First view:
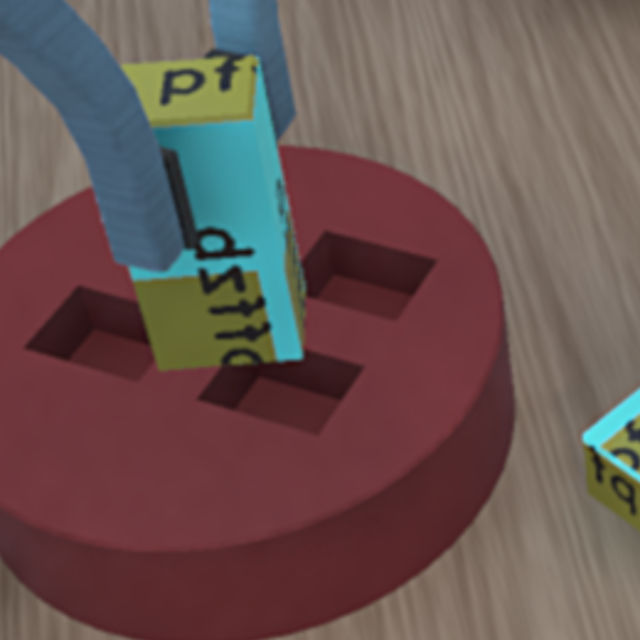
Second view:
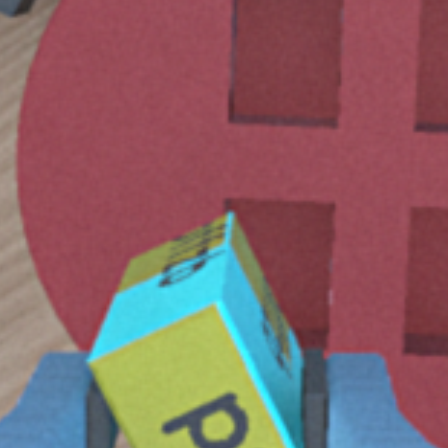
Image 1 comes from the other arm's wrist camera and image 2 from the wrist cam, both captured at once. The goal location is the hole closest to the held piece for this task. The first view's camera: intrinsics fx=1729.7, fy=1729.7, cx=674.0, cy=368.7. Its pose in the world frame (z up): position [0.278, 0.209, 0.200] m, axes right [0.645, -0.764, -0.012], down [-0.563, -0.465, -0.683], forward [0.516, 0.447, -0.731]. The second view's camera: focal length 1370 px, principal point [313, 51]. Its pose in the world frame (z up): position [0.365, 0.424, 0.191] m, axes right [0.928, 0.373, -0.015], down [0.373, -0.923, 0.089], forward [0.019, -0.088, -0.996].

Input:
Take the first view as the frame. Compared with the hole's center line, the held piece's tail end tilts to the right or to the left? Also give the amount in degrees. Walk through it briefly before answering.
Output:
Tip at [234, 334]
30 mm back along its center line: [195, 170]
If it were straight, that would be at [190, 176]
The difference has a component of 6.2 px to the right
At about 7.71 px/mm, that's 6.2 / 7.71 = 0.8 mm
Its tail end leans asin(0.8 / 30) = 2° that way, so its tip points to the left
=> 2 degrees right

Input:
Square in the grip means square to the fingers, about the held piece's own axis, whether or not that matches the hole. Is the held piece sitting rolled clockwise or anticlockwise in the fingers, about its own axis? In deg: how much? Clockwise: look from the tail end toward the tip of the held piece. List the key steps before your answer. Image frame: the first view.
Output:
Across its tip, its midline runs from [169, 339] to [300, 328]
Square in the fingers, that would run from [178, 319] to [292, 348]
So it's rolled about 26° anticlockwise
=> 26 degrees anticlockwise

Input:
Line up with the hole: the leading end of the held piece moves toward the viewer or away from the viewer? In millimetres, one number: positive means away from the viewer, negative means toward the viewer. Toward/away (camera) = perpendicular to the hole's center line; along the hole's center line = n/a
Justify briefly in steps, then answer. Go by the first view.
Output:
The first view: tip at [234, 334], hole at [281, 382]
The second view: tip at [216, 304], hole at [276, 274]
Let g be the gap along the axis, d the offset away from the first view's camera, and s the offset to the right in the first view
s ≈ -4.7 mm
In the first view it looks 8.5 mm out along the axis: 0.7 g + 0.71 d + 0.01 s = 8.5
In the second view it looks 5.0 mm out along the axis: 0.25 g - 0.72 d + 0.65 s = 5.0
Solving: g = 17.4 mm, d = -5.1 mm
=> 5.1

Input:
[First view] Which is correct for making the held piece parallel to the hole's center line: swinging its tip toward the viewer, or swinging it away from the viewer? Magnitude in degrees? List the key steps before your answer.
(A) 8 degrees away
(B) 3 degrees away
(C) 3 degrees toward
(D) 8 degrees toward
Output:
If it were straight, the held piece would be seen about 46° from end-on
It's seen about 49° from end-on
Its tail end leans 49 - 46 = 3° away from the viewer, so its tip points toward the viewer
=> B

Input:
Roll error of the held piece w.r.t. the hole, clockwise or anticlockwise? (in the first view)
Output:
anticlockwise
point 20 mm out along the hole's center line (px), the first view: [257, 290]
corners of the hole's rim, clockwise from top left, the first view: [246, 332], [365, 366], [318, 435], [195, 399]
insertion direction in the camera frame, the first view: [0.01, 0.68, 0.73]
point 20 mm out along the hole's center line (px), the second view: [269, 314]
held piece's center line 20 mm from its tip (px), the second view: [209, 352]
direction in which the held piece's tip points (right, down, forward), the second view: [-0.03, -0.09, 1.00]
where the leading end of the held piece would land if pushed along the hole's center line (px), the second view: [227, 270]
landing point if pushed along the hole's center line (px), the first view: [257, 413]

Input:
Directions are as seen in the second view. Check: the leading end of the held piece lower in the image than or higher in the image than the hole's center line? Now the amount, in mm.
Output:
0.6 mm higher

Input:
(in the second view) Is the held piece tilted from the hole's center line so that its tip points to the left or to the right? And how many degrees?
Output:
3 degrees left

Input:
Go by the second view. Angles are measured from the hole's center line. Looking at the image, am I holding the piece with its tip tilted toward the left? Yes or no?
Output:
Yes
